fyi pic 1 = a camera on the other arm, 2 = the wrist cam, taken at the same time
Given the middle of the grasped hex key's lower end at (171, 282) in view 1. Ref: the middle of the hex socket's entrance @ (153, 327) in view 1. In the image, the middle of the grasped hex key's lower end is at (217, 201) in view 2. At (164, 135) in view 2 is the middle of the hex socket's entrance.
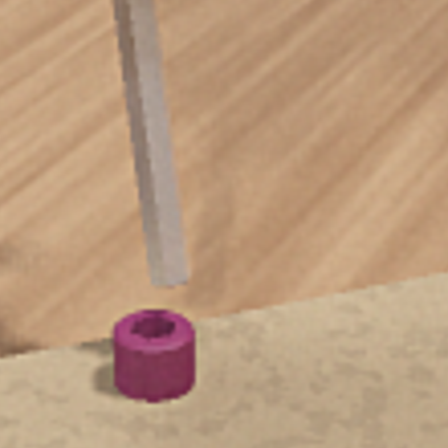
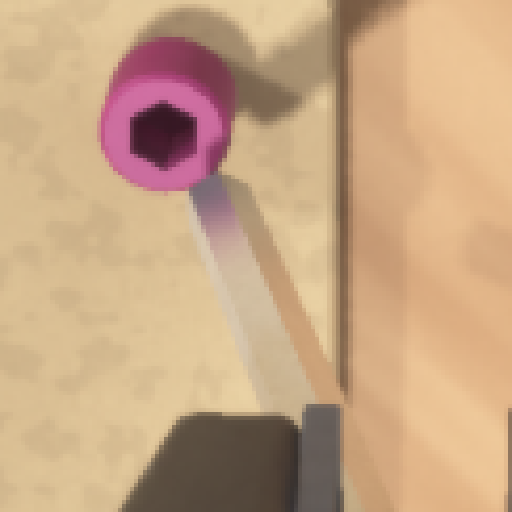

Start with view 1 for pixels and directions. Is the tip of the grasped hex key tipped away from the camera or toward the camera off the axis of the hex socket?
Toward
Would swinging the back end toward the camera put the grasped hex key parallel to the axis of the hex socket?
Yes
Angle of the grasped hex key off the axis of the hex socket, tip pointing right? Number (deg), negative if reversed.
6
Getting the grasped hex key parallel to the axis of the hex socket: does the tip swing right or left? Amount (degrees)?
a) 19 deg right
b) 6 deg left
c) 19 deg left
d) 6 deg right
b
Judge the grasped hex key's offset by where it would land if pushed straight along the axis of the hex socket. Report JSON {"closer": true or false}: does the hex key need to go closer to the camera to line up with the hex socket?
{"closer": true}
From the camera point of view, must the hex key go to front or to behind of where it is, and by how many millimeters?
To front, 4.3 mm
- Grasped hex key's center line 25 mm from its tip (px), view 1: (138, 37)
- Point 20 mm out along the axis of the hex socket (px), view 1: (148, 143)
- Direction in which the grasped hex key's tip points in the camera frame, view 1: [0.12, 0.97, 0.22]
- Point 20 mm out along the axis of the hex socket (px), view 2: (131, 281)
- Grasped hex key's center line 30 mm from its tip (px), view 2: (311, 424)
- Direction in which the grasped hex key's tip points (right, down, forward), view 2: [-0.24, -0.33, 0.92]
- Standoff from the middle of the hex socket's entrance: 0.0028 m
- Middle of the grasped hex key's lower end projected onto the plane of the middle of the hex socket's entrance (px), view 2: (220, 182)
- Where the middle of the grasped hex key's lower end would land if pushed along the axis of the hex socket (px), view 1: (171, 306)
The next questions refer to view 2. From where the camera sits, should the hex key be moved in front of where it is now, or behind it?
in front
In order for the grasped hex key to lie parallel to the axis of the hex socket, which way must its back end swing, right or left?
Left
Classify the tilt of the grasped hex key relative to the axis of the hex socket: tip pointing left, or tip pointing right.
Left
